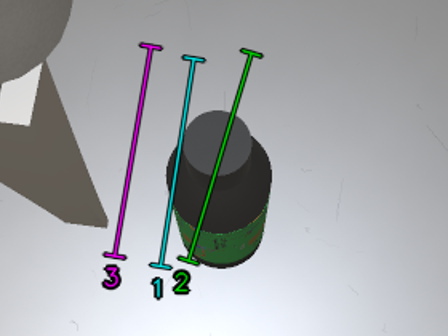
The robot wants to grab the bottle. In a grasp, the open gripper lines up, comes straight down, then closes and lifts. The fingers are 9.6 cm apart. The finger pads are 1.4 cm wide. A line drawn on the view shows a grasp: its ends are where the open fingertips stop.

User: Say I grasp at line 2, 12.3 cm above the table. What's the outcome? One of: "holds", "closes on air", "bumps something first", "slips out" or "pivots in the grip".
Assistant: holds
